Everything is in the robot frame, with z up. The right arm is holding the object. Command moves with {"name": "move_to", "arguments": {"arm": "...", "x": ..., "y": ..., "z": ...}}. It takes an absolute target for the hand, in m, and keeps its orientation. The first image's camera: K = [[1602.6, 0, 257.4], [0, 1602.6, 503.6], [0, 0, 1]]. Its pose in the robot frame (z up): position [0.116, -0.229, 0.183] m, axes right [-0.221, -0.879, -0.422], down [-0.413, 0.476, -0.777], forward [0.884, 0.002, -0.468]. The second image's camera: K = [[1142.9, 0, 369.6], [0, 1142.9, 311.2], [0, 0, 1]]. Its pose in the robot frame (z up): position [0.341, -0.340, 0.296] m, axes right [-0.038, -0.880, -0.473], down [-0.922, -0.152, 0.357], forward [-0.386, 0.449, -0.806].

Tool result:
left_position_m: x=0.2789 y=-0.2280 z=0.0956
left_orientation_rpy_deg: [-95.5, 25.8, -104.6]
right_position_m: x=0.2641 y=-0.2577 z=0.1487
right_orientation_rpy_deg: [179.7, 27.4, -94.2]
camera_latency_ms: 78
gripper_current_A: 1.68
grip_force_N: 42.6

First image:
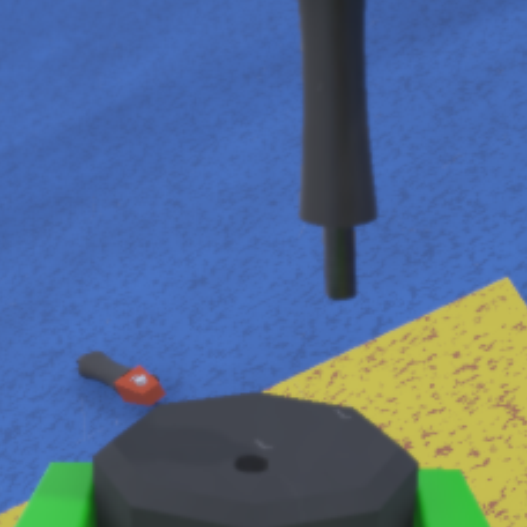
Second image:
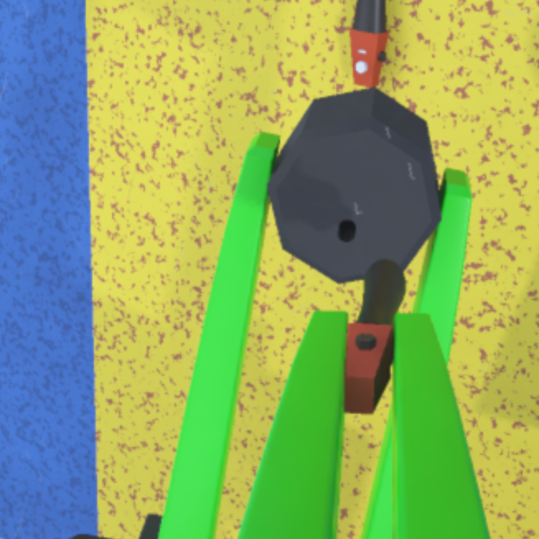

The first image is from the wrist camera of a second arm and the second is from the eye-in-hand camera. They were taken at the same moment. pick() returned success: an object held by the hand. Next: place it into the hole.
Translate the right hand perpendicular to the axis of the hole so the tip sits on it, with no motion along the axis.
{"name": "move_to", "arguments": {"arm": "right", "x": 0.2658, "y": -0.2501, "z": 0.1525}}
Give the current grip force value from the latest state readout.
42.6 N
